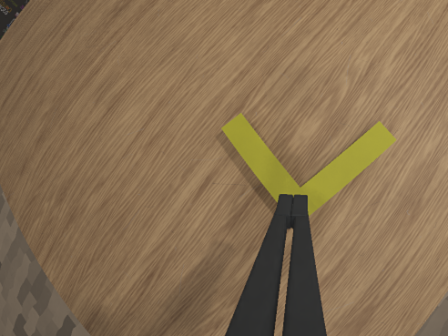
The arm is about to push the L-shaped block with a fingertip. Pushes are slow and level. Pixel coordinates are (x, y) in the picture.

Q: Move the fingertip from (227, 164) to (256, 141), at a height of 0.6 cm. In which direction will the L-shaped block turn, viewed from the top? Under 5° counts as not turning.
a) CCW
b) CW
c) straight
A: b
